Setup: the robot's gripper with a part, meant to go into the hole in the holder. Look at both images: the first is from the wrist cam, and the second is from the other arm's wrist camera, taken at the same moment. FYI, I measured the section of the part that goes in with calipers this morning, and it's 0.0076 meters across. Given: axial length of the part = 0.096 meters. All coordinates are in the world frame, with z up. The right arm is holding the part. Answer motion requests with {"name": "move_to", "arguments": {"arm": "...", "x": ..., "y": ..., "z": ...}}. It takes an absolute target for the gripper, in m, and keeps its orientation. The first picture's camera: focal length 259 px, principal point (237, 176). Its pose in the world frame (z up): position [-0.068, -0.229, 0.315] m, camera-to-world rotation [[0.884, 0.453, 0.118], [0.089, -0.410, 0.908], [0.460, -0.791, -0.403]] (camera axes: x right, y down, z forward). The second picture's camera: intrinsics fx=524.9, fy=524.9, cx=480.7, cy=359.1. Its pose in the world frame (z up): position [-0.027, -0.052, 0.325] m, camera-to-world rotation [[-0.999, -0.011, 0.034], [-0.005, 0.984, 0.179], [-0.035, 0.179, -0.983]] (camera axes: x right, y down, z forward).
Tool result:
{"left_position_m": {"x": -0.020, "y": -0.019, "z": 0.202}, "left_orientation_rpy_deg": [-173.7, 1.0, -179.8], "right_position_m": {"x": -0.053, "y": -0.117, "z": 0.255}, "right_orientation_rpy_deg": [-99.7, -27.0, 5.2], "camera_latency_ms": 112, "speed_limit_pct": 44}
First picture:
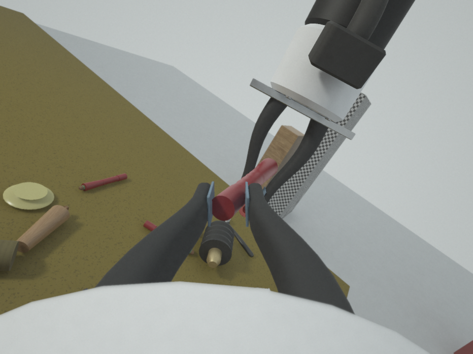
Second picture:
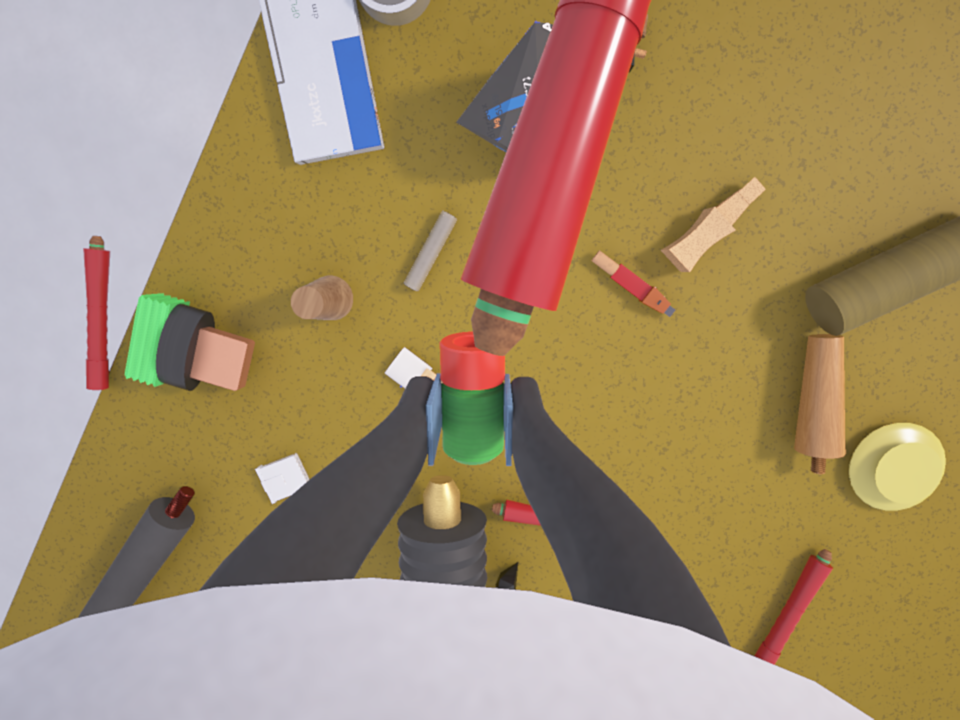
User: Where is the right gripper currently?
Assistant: {"x": -0.053, "y": -0.117, "z": 0.255}

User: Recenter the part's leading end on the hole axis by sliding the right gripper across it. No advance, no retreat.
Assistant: {"name": "move_to", "arguments": {"arm": "right", "x": -0.048, "y": -0.125, "z": 0.209}}
